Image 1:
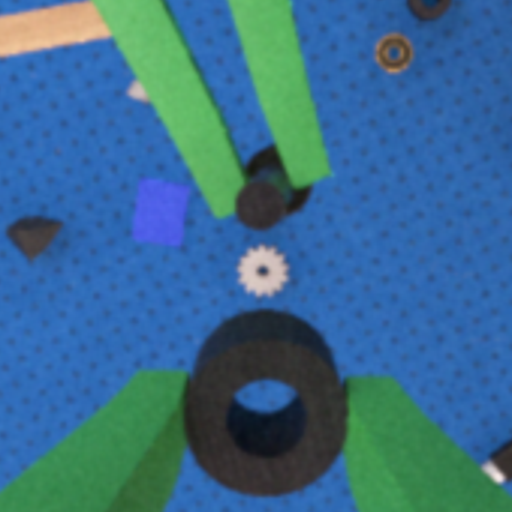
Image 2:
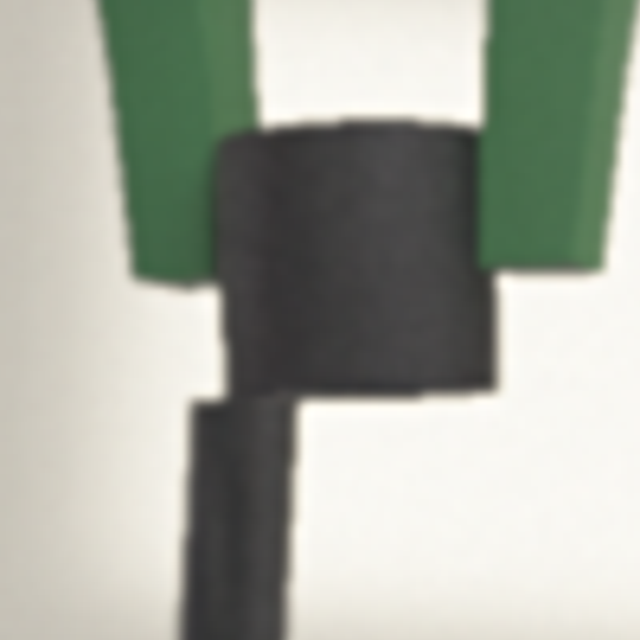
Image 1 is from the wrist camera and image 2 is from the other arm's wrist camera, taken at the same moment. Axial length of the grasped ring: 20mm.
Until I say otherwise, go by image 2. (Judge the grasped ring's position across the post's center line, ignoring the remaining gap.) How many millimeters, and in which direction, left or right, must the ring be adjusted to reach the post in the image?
8.4 mm, left

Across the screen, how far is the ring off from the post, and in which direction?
8.4 mm to the right

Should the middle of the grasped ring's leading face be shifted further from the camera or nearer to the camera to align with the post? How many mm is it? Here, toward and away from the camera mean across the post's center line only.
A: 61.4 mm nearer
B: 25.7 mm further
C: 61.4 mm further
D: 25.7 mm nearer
D

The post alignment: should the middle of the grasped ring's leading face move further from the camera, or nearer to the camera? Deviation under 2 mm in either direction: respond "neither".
Nearer

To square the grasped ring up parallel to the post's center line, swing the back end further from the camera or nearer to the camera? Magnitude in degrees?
1.4° nearer
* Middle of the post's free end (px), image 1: (259, 205)
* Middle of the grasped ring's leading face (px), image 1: (265, 378)
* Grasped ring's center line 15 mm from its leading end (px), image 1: (266, 408)
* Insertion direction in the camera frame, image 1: [0.02, -0.19, 0.98]
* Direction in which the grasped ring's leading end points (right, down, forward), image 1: [-0.06, -0.19, 0.98]
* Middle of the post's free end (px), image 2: (245, 398)
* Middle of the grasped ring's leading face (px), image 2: (361, 398)
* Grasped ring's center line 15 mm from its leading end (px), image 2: (357, 208)
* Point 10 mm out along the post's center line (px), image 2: (253, 247)
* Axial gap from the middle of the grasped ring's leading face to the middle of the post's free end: 1.0 mm
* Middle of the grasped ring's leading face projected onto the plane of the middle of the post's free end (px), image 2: (360, 410)
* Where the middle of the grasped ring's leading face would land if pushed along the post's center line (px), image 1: (265, 376)

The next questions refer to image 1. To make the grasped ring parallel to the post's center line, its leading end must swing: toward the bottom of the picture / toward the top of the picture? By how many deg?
0.2° up
